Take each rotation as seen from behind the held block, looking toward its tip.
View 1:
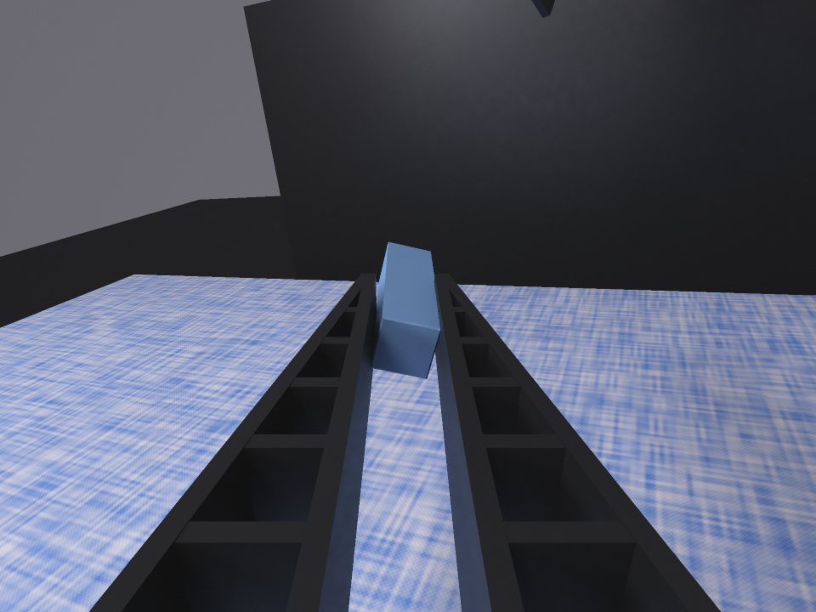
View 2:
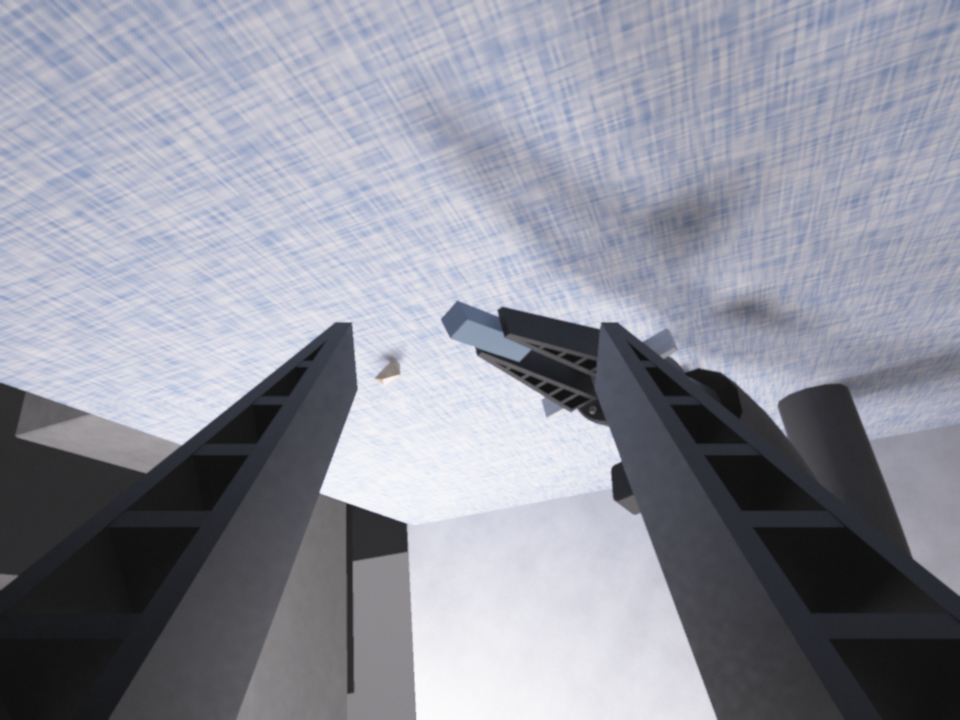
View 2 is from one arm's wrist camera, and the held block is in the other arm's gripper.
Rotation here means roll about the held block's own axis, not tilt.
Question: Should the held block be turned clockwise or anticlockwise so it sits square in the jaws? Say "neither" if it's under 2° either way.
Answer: Anticlockwise
